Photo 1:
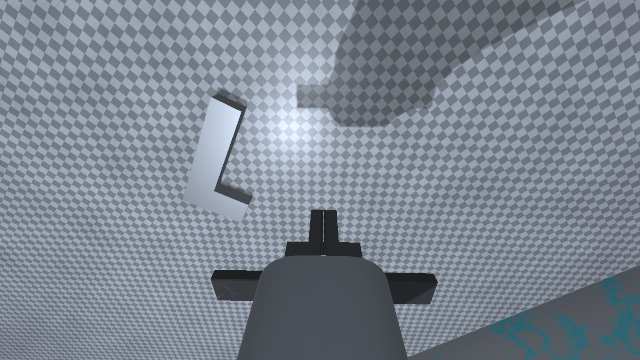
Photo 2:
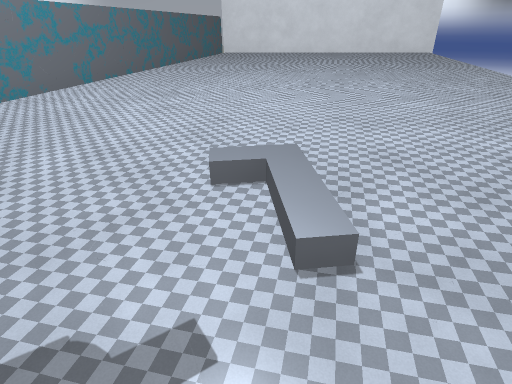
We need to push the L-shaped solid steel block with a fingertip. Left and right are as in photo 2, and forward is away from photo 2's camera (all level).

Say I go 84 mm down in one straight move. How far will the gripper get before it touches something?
All the way
